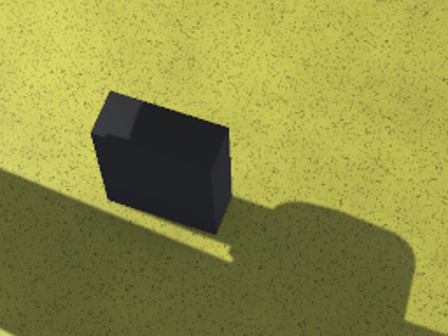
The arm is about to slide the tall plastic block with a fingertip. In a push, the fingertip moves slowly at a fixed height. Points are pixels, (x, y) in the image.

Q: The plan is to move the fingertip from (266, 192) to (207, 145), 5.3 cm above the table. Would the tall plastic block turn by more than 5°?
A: Yes.
